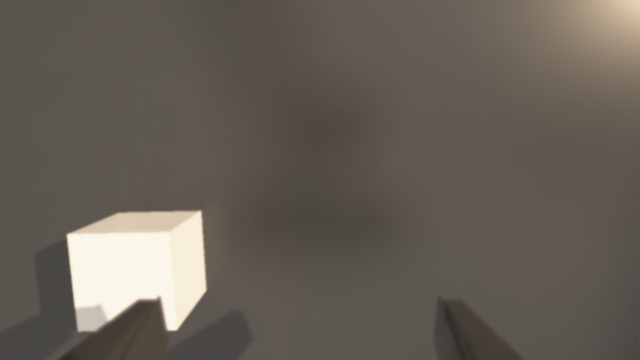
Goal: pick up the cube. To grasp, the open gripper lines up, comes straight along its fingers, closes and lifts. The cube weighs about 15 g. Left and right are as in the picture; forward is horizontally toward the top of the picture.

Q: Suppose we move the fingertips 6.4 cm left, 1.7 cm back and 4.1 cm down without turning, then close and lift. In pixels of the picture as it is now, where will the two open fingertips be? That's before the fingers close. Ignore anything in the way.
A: (13, 306) and (186, 306)

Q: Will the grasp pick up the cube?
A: No

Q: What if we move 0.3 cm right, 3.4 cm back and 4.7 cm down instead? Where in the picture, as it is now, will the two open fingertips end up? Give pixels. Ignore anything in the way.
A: (236, 352) and (401, 352)

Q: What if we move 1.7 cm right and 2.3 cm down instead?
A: (268, 276) and (479, 276)

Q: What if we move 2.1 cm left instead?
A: (62, 318) and (328, 319)
